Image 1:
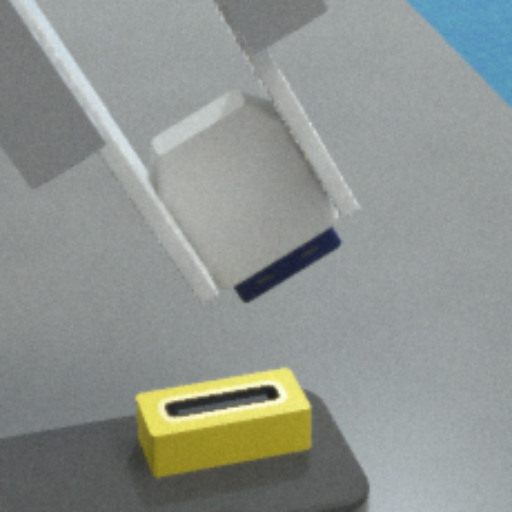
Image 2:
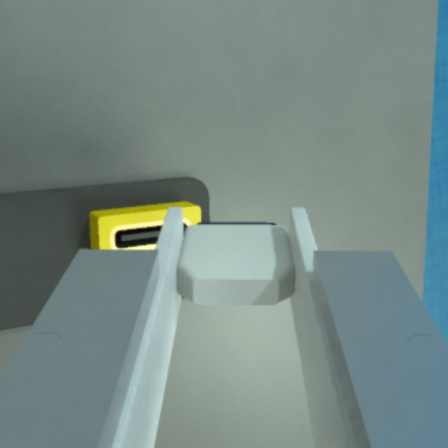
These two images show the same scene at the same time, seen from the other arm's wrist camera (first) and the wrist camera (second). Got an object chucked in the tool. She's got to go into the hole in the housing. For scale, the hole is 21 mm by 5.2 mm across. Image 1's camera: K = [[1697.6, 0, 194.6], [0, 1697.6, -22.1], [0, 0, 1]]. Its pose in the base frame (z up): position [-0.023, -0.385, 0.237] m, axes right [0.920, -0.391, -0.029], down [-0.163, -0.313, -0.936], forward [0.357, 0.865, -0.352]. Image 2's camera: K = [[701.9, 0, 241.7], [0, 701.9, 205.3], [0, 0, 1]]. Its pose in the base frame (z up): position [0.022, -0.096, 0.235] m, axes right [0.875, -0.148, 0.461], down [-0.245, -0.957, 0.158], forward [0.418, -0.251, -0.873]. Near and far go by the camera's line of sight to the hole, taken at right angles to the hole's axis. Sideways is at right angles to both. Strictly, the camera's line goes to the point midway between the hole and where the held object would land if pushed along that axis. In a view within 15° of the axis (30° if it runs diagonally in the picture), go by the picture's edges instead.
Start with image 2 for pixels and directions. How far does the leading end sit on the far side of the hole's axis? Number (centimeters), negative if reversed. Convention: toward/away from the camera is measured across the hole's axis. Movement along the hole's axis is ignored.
1.0

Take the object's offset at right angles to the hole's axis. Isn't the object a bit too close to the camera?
No

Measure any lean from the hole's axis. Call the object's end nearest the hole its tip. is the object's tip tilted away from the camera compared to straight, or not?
yes

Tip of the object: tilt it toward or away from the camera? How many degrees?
Toward, 21°

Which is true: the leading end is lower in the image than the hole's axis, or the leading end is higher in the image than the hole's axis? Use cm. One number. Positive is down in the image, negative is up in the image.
-1.0

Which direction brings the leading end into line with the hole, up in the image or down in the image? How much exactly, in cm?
1.0 cm down

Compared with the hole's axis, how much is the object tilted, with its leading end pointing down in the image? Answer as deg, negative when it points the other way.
-19

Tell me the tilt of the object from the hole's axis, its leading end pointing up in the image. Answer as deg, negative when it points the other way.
19
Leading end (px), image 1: (290, 268)
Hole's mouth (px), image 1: (222, 401)
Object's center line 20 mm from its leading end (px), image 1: (242, 192)
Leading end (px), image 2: (236, 231)
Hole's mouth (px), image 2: (152, 235)
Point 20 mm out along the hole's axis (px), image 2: (180, 251)
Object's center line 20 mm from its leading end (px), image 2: (236, 260)
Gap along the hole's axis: 2.3 cm
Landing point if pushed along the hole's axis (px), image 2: (199, 215)
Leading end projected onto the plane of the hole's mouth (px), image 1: (291, 376)

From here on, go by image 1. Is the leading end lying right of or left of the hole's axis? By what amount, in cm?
1.3 cm right

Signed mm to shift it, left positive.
13 mm

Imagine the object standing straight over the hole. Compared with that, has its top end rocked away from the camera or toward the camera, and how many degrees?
Toward the camera, 14 degrees.
